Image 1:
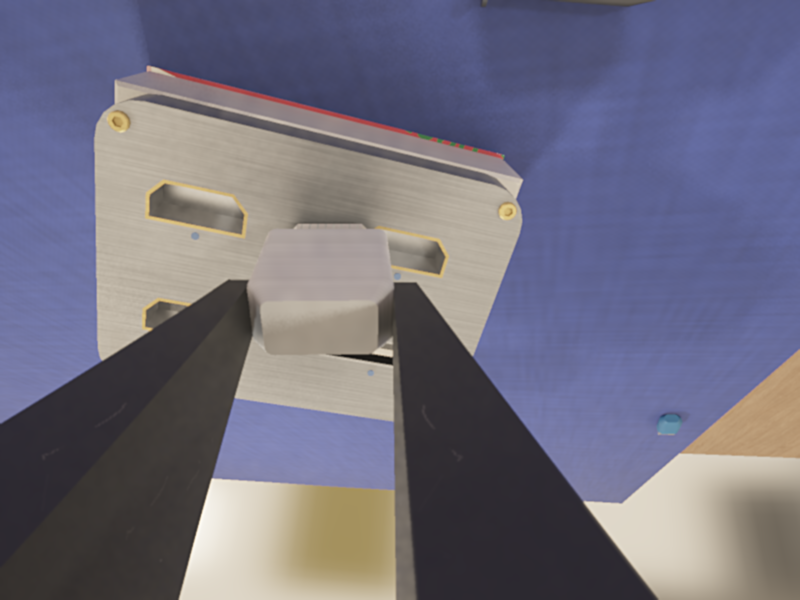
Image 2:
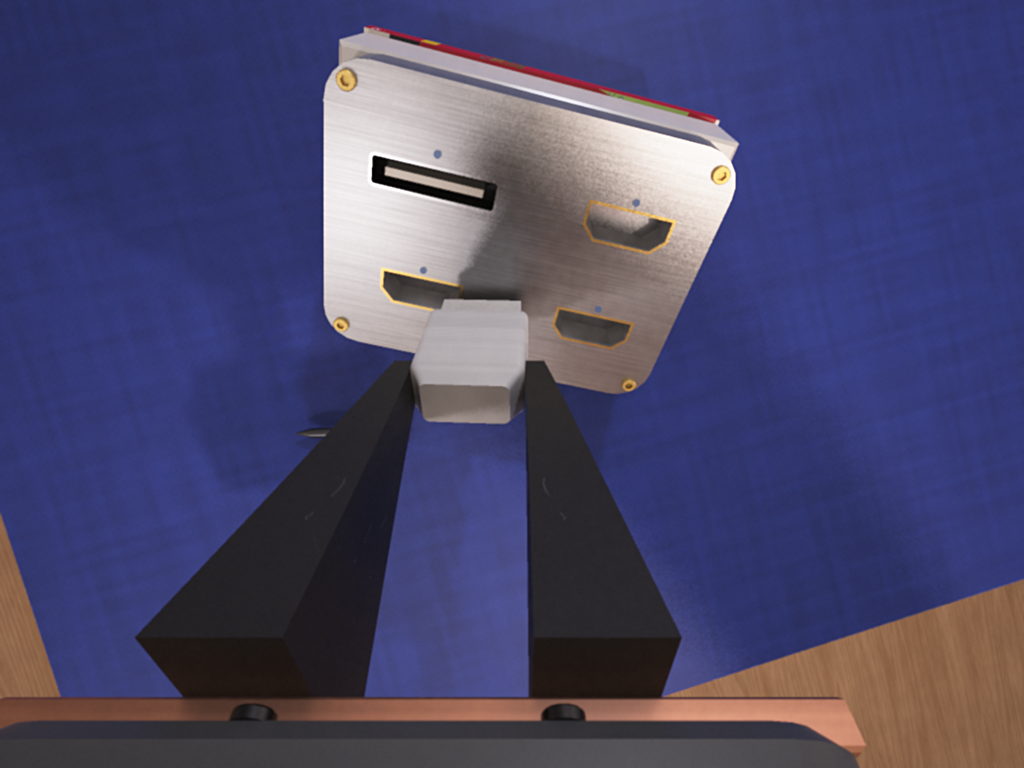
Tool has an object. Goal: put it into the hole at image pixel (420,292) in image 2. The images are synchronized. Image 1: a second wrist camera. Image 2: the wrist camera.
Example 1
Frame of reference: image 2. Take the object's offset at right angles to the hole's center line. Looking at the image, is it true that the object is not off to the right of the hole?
No
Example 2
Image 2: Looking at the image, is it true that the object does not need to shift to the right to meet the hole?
Yes
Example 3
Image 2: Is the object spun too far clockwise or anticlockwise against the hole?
anticlockwise
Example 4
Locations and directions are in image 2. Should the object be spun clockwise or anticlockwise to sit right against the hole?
clockwise
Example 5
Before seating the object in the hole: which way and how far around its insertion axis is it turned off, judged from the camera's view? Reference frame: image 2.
counterclockwise 13°
